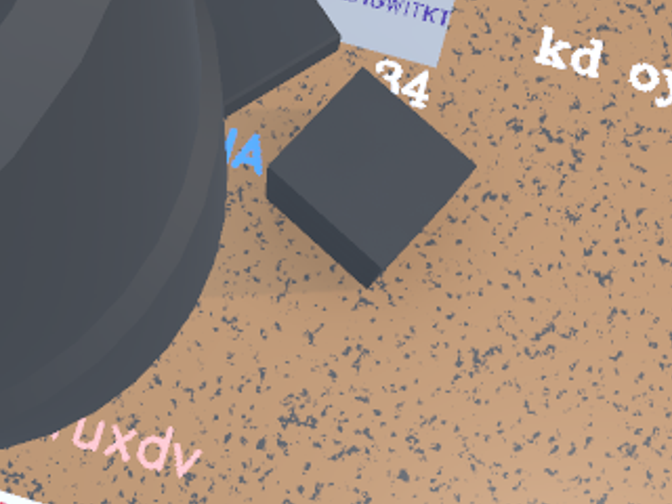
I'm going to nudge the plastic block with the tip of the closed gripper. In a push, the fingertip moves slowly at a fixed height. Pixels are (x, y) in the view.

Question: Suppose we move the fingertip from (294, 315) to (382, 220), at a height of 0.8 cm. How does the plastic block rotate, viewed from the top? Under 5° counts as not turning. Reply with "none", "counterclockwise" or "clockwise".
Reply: counterclockwise
